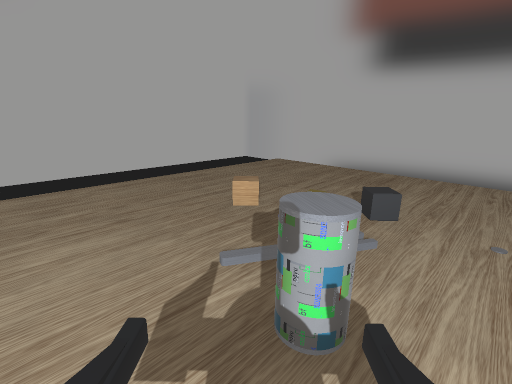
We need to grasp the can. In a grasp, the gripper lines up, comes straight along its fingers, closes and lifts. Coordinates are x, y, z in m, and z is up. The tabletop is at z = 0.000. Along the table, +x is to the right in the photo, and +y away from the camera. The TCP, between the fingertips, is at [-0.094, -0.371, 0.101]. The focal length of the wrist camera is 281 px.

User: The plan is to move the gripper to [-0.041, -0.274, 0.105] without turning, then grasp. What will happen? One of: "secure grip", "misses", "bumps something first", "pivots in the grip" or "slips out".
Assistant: slips out

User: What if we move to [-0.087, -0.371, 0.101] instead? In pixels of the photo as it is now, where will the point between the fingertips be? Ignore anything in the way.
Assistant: [273, 333]

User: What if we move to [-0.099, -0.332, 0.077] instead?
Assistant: [245, 316]
